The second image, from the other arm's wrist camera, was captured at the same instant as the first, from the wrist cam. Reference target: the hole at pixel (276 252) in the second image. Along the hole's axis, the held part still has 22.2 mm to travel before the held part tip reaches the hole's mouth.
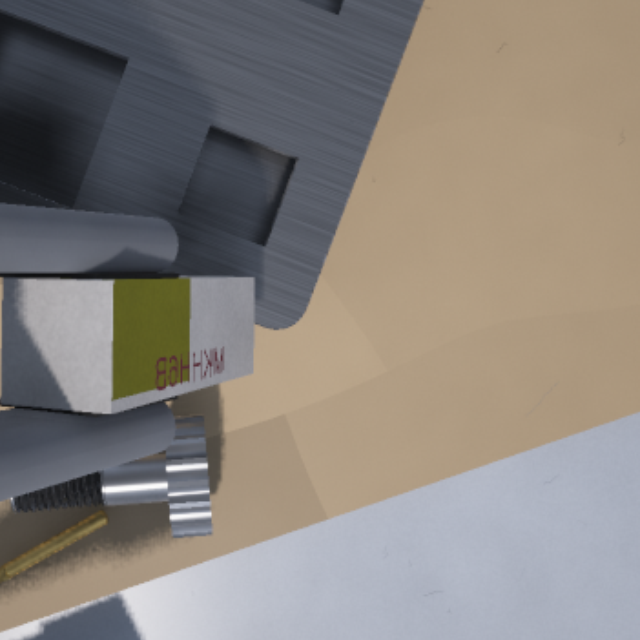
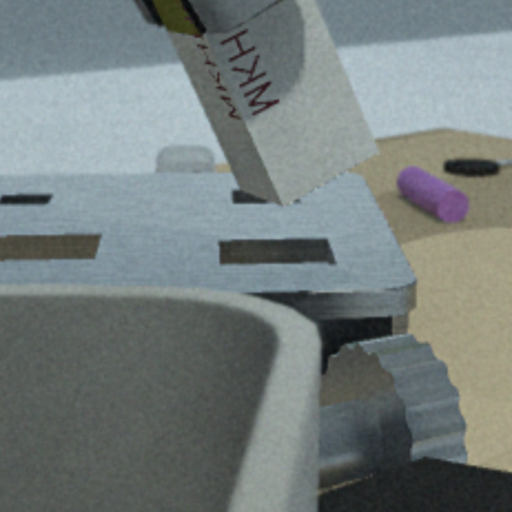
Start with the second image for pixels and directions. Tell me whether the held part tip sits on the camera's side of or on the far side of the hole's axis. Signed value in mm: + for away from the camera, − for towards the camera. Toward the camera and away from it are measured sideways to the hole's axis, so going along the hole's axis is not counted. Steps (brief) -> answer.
Tip at [309, 171], hole at [276, 252]
Gap along the axis ≈ 22.2 mm
Pushed straight in, it lands at [306, 293]
Its miss has a component of 41.6 px towards the camera
Scale that way ≈ 1.39 px/mm
Offset = 41.6 / 1.39 = 29.9 mm
Final answer: -29.9
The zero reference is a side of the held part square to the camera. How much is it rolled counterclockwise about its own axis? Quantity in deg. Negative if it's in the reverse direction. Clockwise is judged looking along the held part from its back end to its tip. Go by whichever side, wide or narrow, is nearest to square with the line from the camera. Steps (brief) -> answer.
Across its tip, its midline runs from [261, 199] to [355, 145]
Square to the camera, that would run from [257, 195] to [360, 149]
So it's rolled about 18° counterclockwise
Final answer: 18
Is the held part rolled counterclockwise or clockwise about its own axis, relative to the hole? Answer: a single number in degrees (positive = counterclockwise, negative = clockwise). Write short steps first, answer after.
Across its tip, its midline runs from [261, 199] to [355, 145]
Matched to the hole, that would run from [257, 194] to [360, 149]
So it's rolled about 20° counterclockwise
Final answer: 20
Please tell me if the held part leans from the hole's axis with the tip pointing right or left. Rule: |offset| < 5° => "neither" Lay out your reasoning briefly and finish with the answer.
Tip at [309, 171]
20 mm back along its center line: [264, 71]
If it were straight, that would be at [311, 60]
The difference has a component of 46.5 px left
At about 5.84 px/mm, that's 46.5 / 5.84 = 8.0 mm
Its back end leans asin(8.0 / 20) = 24° that way, so its tip points right
Final answer: Right
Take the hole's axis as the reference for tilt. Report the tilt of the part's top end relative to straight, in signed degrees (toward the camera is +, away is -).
+8°
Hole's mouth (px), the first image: [238, 185]
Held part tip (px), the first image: [210, 323]
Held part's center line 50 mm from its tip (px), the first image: [87, 339]
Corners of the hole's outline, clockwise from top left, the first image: [210, 124], [299, 158], [265, 246], [176, 213]
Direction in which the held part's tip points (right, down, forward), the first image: [0.41, 0.03, 0.91]
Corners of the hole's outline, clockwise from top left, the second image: [218, 240], [327, 237], [337, 265], [219, 268]
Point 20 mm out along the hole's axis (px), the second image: [278, 153]
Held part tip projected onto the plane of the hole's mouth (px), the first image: [207, 313]
